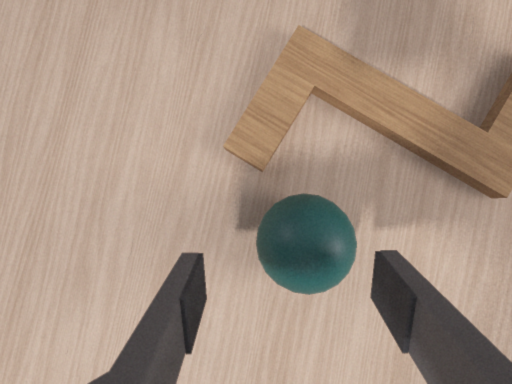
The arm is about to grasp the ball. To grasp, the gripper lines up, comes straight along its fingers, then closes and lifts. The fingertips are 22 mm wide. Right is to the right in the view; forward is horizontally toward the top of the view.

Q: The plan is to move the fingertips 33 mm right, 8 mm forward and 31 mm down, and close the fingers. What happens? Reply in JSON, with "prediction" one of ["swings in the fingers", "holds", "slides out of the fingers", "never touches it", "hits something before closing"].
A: {"prediction": "hits something before closing"}

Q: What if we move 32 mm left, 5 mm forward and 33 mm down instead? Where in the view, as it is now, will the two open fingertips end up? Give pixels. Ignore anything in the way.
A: (157, 252) and (286, 250)

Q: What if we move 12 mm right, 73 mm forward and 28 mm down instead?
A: (240, 122) and (372, 119)
